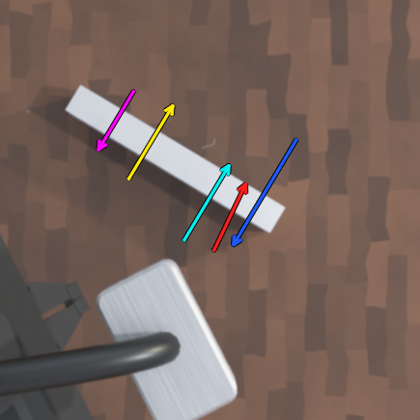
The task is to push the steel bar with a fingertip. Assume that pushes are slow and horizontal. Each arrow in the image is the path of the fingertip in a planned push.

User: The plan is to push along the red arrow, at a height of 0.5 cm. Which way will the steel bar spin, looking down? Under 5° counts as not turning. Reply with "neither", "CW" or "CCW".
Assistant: CCW
